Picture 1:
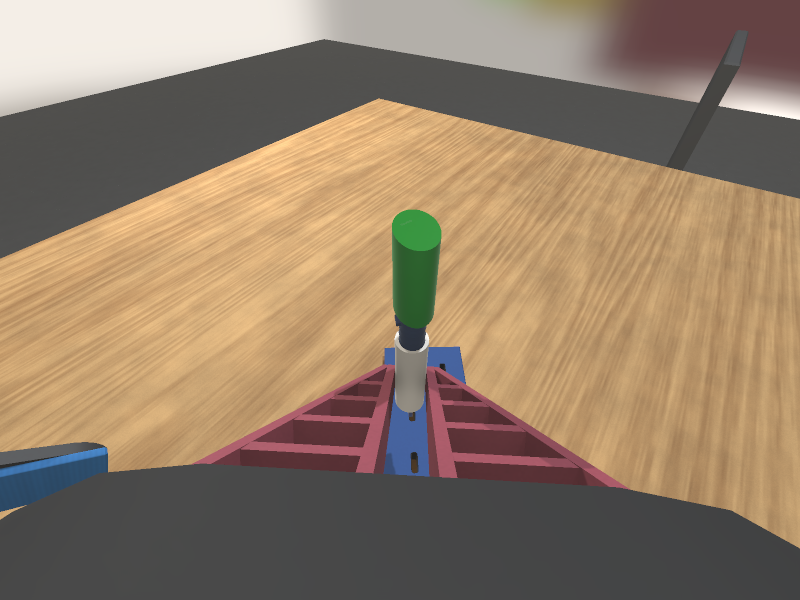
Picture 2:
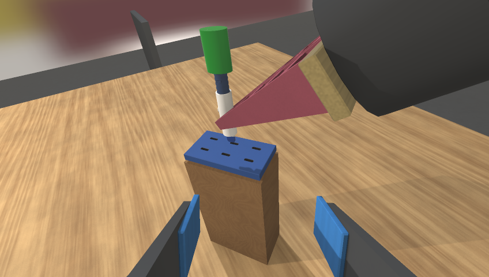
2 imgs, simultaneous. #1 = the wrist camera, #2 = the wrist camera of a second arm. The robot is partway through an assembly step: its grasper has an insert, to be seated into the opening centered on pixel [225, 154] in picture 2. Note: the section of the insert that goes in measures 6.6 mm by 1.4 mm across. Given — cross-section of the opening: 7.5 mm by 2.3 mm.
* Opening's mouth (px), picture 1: [411, 412]
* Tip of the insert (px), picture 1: [409, 411]
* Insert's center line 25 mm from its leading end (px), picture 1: [410, 372]
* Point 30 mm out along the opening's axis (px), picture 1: [414, 370]
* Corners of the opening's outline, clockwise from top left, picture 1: [408, 404], [414, 404], [415, 420], [409, 420]
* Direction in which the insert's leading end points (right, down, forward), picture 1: [0.00, 0.71, 0.70]
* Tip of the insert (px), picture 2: [231, 141]
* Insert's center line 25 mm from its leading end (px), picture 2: [227, 113]
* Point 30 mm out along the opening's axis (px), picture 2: [220, 124]
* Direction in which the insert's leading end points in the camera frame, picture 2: [0.10, 0.79, 0.60]
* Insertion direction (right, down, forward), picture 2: [0.10, 0.79, 0.60]
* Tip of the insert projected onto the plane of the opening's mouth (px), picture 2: [234, 158]
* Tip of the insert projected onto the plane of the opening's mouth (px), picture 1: [408, 432]
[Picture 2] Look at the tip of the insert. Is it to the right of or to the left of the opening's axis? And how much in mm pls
6.2 mm right
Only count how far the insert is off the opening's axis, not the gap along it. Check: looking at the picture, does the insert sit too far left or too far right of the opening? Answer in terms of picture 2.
Too far right
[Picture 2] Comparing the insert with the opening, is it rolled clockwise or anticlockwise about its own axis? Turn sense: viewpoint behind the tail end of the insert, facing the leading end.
Anticlockwise
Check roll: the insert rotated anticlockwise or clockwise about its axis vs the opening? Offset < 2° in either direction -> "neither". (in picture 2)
Anticlockwise
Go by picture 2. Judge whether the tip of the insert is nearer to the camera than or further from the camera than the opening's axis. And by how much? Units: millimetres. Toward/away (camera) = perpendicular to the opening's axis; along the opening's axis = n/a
6.8 mm nearer
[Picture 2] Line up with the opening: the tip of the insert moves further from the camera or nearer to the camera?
Further
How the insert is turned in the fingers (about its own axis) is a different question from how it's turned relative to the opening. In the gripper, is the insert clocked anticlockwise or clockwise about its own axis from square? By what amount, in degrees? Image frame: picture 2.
12° anticlockwise
